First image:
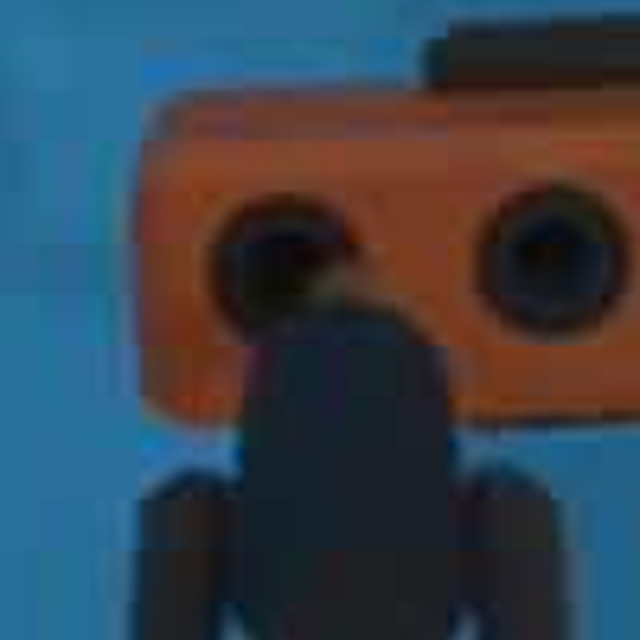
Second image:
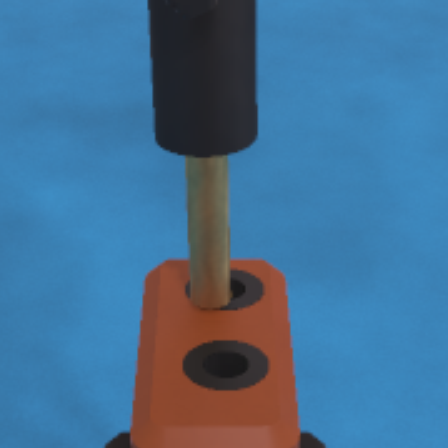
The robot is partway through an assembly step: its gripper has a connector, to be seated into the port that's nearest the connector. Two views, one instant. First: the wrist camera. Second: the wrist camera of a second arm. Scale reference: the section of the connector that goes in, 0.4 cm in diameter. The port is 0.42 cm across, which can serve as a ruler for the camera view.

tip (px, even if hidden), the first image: (346, 298)
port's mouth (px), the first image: (286, 272)
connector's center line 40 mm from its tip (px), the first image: (349, 567)
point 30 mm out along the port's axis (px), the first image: (284, 436)
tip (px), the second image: (210, 303)
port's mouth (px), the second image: (224, 289)
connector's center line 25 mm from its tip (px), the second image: (203, 63)
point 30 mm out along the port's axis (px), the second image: (226, 0)
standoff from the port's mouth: 0.2 mm
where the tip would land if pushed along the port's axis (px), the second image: (210, 304)
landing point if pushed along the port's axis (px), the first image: (346, 298)
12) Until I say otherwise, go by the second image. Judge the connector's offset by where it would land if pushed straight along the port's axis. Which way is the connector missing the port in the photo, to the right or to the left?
It's missing it to the left.
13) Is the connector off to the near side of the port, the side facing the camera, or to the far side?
near
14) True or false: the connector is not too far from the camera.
True
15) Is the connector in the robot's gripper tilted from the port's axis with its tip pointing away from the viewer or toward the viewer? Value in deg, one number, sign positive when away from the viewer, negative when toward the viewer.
-1
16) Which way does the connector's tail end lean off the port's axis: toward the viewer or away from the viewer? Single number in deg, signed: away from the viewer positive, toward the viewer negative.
1
